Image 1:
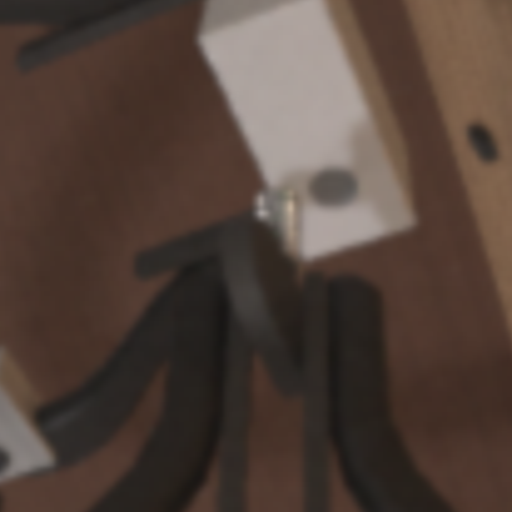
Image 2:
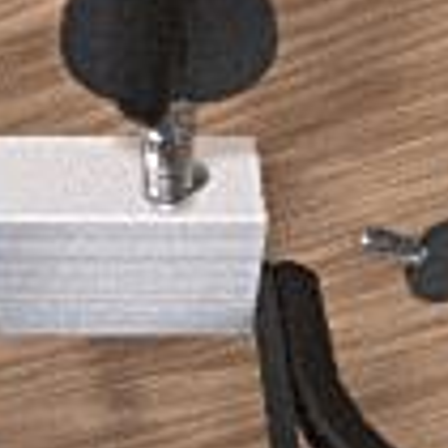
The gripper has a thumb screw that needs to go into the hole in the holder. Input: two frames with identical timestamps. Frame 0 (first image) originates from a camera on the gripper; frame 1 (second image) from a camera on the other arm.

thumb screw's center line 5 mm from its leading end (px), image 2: (167, 153)
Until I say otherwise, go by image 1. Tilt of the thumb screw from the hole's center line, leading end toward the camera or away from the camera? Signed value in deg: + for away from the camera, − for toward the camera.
1
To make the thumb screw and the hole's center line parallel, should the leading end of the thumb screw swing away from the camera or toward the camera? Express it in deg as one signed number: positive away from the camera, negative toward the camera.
-1
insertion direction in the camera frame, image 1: [0.03, -0.60, 0.80]
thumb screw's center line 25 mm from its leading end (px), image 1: (273, 350)
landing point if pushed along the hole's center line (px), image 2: (166, 212)
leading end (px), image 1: (278, 203)
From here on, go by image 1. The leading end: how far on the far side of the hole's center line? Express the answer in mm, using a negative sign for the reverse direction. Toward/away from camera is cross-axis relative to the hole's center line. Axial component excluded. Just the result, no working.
0
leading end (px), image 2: (167, 192)
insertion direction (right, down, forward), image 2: [0.00, 0.71, 0.70]
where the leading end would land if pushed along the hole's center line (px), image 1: (279, 189)
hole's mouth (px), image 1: (333, 188)
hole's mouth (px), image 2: (183, 175)
